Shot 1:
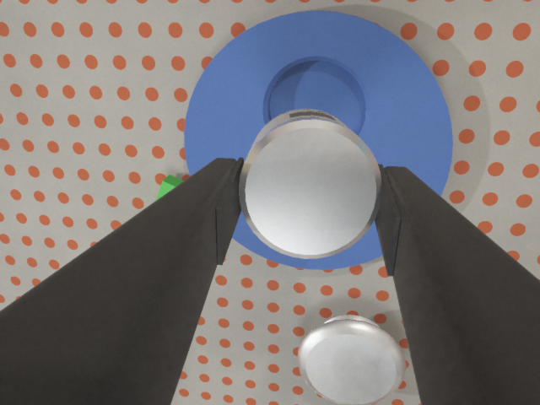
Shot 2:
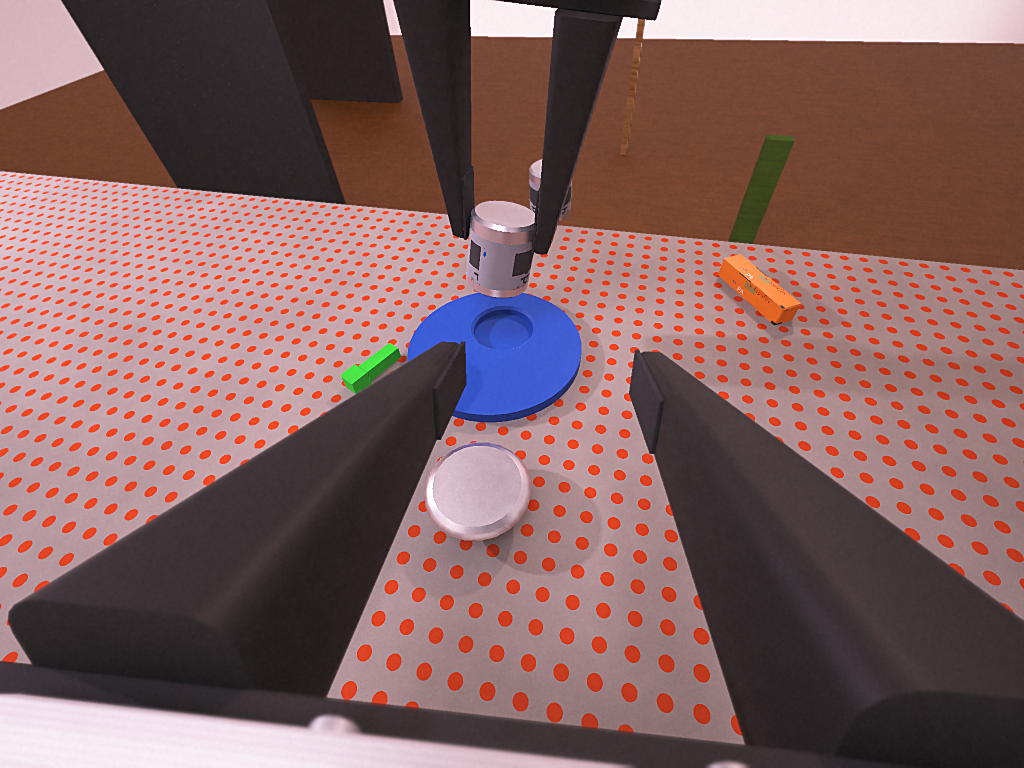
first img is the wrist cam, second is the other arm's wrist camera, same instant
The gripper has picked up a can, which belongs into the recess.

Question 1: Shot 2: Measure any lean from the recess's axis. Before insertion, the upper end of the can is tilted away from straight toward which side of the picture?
Right

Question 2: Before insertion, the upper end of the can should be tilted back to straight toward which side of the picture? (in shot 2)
Left

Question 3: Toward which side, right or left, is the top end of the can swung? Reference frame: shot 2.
right

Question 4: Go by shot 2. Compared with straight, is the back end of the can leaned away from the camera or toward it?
Away from the camera

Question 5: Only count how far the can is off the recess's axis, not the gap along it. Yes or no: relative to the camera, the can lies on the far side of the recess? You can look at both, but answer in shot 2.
No

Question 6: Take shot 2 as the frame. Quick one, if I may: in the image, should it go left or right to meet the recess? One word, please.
right

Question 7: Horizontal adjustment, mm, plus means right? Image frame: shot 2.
2 mm

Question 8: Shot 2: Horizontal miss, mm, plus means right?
-2 mm
